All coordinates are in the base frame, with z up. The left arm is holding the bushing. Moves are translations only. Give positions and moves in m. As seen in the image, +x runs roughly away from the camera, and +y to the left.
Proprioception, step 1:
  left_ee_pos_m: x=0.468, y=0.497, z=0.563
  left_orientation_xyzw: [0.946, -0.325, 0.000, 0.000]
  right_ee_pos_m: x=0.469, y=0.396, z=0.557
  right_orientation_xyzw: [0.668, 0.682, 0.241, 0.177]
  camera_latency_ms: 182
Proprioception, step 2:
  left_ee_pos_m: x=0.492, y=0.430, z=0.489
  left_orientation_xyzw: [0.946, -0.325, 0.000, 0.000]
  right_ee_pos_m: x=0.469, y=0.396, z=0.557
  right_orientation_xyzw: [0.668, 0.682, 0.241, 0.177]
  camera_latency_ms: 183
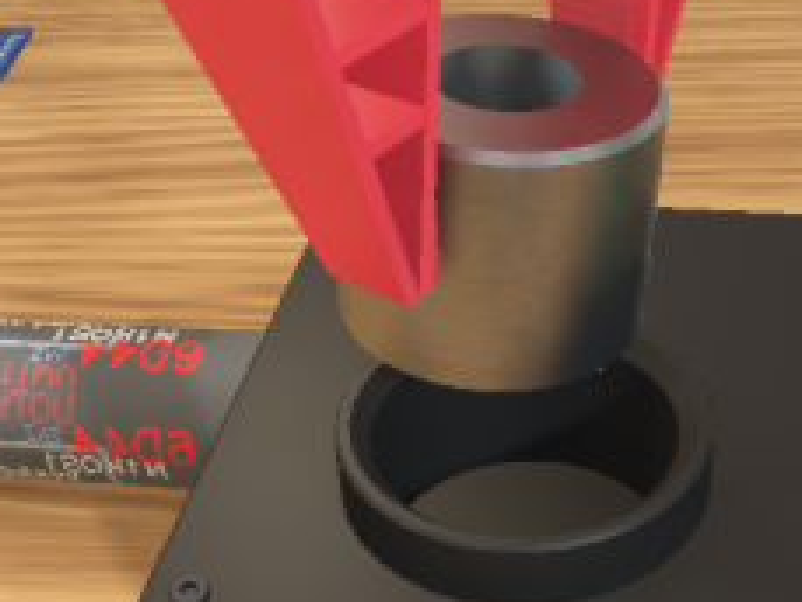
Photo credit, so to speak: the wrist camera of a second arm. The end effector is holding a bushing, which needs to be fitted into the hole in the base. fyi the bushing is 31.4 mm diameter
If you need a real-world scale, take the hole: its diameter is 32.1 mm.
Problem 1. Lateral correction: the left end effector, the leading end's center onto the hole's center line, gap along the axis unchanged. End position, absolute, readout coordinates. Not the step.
x=0.485, y=0.427, z=0.489
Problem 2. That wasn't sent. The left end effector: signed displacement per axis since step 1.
x=0.024, y=-0.067, z=-0.074
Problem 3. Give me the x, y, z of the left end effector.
x=0.492, y=0.430, z=0.489
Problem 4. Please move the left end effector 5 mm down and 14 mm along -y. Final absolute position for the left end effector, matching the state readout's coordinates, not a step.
x=0.492, y=0.416, z=0.484
